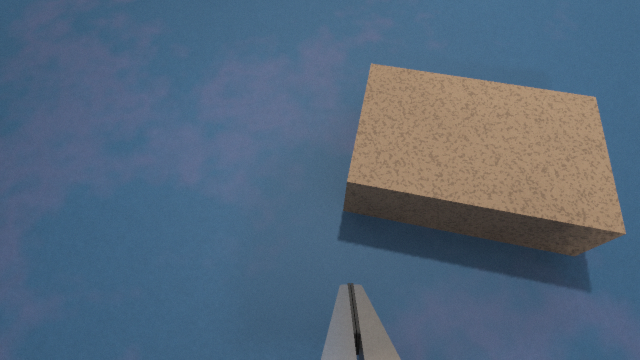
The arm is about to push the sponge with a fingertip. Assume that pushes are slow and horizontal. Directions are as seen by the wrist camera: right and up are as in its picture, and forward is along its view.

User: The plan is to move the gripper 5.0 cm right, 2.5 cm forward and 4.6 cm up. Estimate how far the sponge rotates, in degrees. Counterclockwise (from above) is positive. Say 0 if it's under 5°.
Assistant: 0
